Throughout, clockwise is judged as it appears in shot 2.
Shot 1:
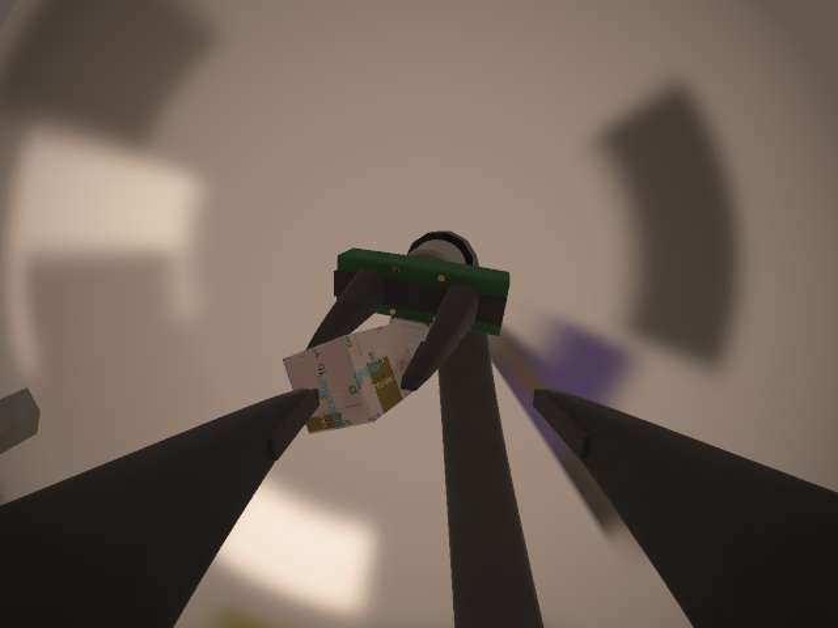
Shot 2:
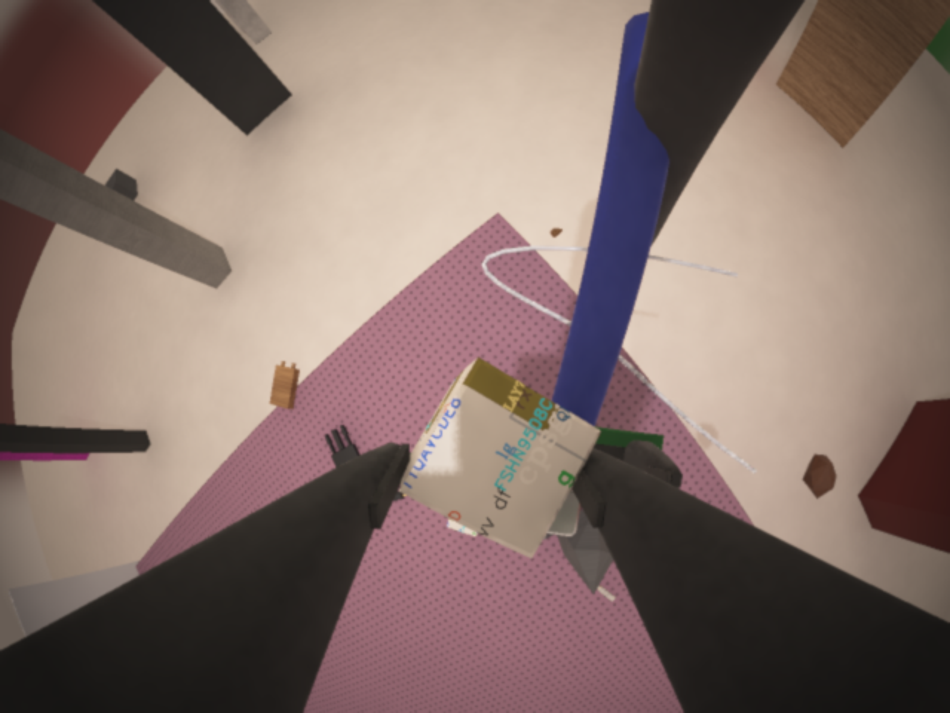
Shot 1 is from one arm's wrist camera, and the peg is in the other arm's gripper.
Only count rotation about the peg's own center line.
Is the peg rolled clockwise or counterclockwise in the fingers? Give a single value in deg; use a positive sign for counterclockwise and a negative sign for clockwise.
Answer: -30

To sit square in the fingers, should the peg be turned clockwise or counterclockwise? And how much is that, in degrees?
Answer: 30° counterclockwise
